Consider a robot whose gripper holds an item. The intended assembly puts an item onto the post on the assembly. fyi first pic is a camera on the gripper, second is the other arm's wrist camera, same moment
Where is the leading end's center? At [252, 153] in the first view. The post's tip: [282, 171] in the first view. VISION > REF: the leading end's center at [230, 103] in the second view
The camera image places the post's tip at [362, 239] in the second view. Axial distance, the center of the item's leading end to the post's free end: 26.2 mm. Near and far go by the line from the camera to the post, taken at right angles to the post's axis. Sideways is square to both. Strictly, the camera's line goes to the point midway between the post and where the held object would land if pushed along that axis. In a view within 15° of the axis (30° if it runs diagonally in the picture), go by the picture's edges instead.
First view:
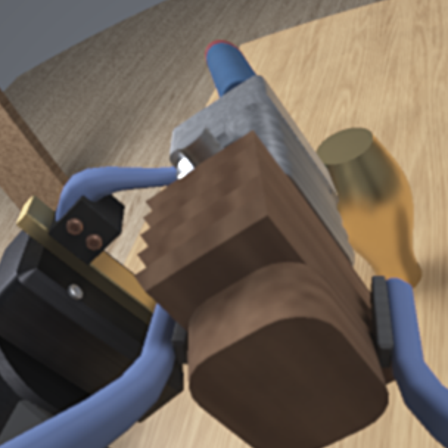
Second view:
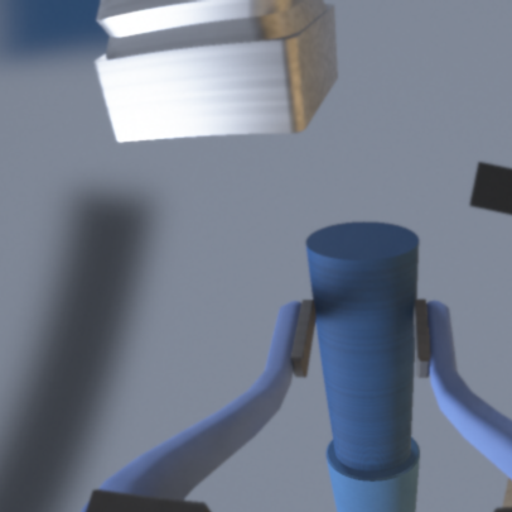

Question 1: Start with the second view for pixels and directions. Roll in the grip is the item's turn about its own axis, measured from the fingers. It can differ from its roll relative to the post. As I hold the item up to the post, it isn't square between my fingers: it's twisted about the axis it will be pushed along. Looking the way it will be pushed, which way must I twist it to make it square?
Clockwise
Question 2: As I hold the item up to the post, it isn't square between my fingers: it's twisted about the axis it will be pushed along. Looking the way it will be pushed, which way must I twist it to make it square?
Clockwise
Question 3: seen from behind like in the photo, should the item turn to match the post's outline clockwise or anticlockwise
anticlockwise
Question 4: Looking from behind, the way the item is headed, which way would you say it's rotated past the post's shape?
Clockwise.
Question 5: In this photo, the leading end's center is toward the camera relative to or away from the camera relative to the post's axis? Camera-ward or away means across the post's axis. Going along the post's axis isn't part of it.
Away
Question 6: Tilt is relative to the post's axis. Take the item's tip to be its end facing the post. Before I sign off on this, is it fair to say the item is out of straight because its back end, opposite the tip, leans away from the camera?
No
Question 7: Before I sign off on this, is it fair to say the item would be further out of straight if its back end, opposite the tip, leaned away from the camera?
No
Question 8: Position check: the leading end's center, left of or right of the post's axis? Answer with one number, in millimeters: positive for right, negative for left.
-20.2
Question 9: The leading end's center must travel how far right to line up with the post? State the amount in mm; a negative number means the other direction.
20.2
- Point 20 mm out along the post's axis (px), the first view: [297, 201]
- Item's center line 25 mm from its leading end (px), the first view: [261, 206]
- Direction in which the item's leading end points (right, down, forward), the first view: [-0.15, -0.63, 0.76]
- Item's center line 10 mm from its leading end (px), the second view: [220, 46]
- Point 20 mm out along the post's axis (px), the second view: [358, 134]
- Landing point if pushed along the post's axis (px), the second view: [251, 239]
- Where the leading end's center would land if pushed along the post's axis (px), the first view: [238, 119]
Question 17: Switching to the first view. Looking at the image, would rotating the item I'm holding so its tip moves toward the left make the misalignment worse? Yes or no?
No
